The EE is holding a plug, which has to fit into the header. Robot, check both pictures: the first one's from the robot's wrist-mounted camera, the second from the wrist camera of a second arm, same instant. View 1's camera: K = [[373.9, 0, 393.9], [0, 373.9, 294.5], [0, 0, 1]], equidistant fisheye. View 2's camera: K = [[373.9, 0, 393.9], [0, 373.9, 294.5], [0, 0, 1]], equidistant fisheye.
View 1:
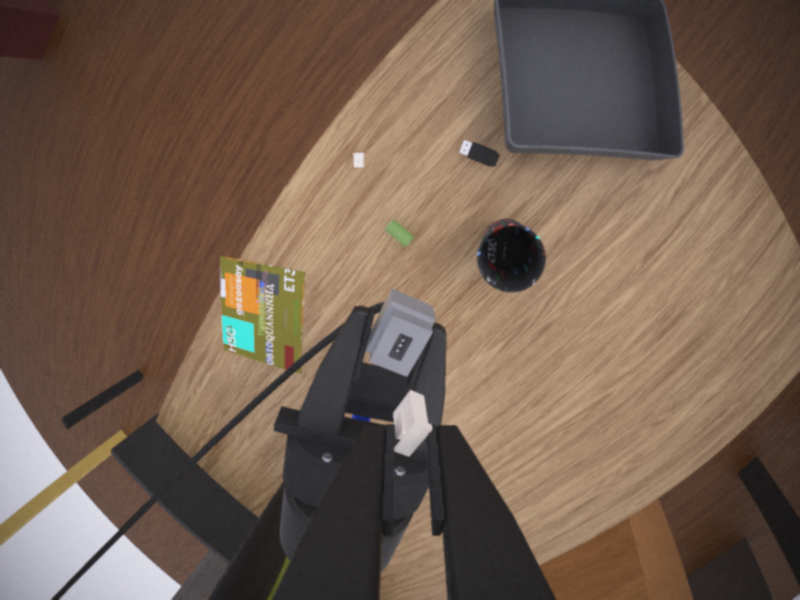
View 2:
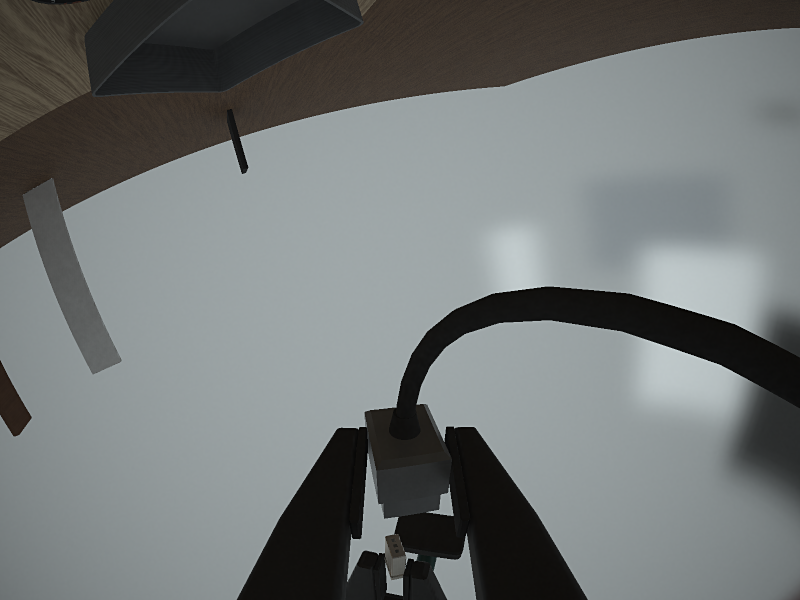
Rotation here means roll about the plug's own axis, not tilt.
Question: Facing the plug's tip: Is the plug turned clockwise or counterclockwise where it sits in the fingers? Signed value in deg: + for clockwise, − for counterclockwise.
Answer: -30
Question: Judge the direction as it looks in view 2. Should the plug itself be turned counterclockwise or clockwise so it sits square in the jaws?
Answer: clockwise
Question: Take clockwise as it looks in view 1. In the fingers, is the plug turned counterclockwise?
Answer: no
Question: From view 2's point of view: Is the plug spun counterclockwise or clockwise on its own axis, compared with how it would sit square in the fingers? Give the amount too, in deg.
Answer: 30° counterclockwise
